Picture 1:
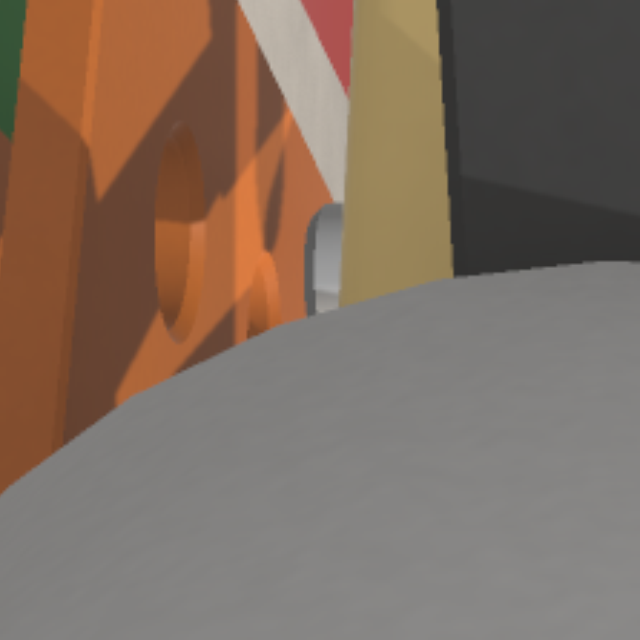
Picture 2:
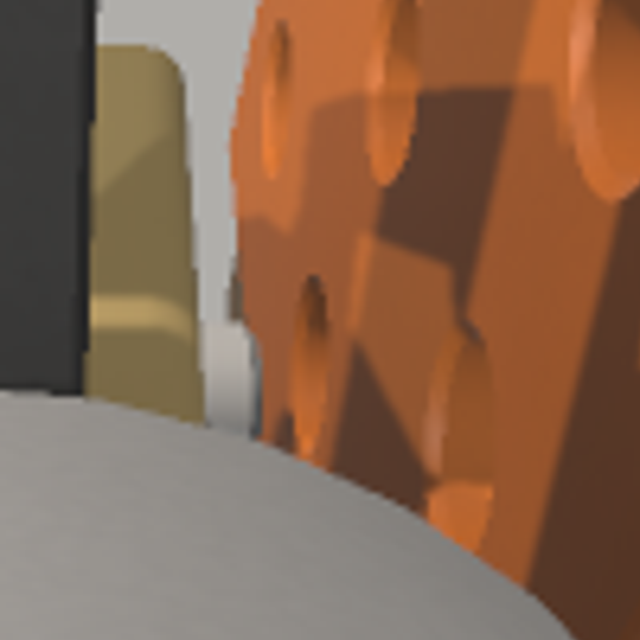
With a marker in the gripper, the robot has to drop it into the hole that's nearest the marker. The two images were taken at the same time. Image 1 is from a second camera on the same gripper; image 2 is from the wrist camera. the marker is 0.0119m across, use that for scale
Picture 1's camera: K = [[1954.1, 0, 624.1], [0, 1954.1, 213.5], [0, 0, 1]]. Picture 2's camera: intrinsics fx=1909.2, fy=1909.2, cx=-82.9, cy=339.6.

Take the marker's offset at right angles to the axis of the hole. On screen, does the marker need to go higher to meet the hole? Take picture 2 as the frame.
Yes

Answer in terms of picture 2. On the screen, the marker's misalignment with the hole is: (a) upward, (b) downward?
(b) downward

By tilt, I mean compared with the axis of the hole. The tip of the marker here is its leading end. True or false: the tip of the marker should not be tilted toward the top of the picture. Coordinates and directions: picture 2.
True

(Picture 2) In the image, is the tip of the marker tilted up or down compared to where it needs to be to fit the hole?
up

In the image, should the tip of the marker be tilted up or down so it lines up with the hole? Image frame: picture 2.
down

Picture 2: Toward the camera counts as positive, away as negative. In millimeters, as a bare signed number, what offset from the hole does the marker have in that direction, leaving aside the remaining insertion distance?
-4.2

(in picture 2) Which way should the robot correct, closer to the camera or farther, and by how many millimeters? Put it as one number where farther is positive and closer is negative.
-4.2 mm

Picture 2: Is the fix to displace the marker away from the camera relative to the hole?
No
